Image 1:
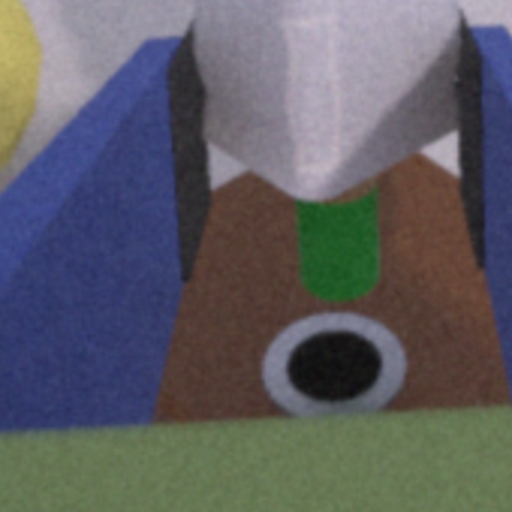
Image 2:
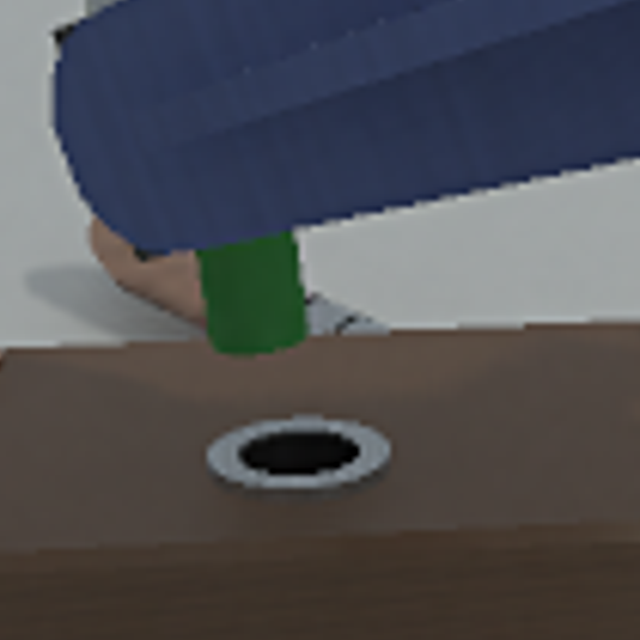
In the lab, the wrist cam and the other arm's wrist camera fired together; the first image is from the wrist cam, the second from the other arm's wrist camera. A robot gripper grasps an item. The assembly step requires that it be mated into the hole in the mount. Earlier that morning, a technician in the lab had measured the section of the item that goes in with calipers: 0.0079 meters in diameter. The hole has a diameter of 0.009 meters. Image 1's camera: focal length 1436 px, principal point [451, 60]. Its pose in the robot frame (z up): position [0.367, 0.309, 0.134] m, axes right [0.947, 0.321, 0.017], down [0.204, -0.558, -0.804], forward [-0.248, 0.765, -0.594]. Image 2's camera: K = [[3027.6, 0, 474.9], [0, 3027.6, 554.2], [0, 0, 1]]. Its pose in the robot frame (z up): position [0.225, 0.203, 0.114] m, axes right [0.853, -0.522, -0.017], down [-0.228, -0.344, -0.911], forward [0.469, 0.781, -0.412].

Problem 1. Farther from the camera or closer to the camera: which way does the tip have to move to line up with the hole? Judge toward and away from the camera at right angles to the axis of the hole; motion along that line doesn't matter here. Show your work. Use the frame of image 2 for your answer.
Image 2: tip at [260, 340], hole at [298, 452]
Image 1: tip at [340, 277], hole at [334, 365]
Let g be the gap along the axis, d the offset away from image 2's camera, and s the offset to the right in image 2
s ≈ -2.6 mm
In image 2 it looks 8.8 mm out along the axis: 0.93 g + 0.38 d = 8.8
In image 1 it looks 1.0 mm across the axis (right is positive): 0.78 d + 0.62 s = 1.0
Solving: g = 8.1 mm, d = 3.3 mm
So: closer

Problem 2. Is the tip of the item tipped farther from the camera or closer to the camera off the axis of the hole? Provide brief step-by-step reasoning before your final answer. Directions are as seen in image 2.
If it were straight, the item would be seen about 70° from end-on
It's seen about 74° from end-on
Its back end leans 74 - 70 = 4° farther from the camera, so its tip points closer to the camera
So: closer
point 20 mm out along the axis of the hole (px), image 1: [327, 217]
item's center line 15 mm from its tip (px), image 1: [334, 150]
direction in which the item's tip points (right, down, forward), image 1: [0.00, 0.87, 0.50]
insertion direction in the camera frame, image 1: [-0.02, 0.80, 0.59]
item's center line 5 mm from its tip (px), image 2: [251, 279]
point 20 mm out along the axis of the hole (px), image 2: [288, 207]
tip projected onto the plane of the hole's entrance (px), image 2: [265, 437]
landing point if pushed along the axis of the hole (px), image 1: [342, 334]

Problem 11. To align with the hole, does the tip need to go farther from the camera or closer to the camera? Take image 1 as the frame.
closer

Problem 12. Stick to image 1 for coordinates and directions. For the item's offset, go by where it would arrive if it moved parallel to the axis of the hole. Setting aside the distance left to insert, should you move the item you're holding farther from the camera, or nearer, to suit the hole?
Nearer
